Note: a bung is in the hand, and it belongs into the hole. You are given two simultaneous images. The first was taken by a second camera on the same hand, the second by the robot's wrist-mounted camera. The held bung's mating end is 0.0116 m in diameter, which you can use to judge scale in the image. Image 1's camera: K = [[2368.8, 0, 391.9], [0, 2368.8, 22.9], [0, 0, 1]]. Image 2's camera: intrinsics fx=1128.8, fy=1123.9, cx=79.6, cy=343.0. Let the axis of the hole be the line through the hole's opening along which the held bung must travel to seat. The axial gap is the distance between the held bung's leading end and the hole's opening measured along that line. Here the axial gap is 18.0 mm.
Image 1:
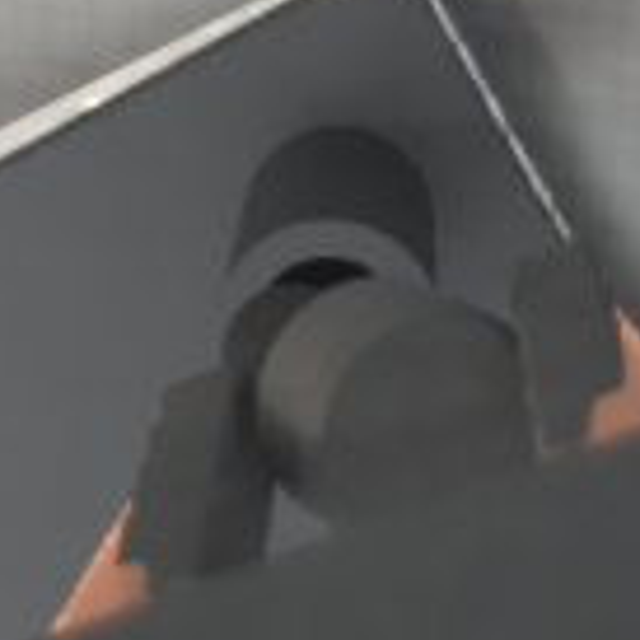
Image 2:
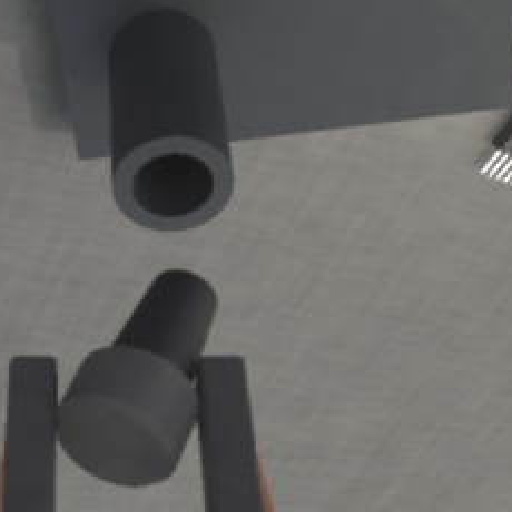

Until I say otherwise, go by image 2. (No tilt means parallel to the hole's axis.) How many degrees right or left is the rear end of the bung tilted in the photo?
21° left.

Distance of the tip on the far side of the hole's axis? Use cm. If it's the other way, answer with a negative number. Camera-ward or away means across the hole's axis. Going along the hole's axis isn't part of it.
0.5

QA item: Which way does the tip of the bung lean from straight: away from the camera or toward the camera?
The tip leans 3° away from the camera.
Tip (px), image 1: (286, 351)
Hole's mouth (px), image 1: (328, 329)
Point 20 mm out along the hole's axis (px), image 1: (320, 416)
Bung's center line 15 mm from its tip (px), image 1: (358, 391)
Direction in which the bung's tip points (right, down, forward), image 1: [-0.35, -0.05, 0.94]
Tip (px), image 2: (184, 296)
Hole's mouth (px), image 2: (173, 186)
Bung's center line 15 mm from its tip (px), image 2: (148, 371)
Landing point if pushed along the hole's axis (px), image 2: (176, 210)
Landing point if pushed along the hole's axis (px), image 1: (296, 278)
